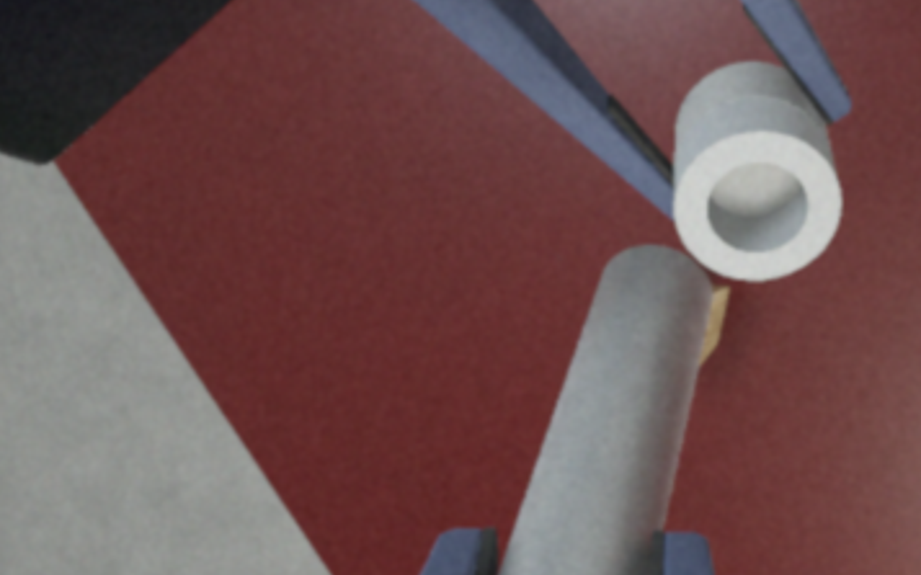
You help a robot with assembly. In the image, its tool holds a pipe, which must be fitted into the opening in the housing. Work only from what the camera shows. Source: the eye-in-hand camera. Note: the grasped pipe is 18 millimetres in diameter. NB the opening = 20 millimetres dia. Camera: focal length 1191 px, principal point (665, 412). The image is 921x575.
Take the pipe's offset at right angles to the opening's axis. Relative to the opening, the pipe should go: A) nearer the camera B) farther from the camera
B
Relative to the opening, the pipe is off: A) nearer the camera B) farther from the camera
A
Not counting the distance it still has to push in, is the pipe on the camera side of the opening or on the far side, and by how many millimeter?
On the camera side, 12.6 mm.
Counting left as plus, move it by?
-18.2 mm
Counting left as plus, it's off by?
18.2 mm
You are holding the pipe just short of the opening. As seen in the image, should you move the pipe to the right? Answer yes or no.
Yes
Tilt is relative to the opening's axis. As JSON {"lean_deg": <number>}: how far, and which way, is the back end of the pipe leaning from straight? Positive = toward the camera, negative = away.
{"lean_deg": -3}
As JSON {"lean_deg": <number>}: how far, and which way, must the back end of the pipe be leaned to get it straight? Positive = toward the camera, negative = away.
{"lean_deg": 3}
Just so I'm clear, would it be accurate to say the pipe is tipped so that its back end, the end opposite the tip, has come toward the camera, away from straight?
No
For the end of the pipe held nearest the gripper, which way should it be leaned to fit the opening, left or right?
right
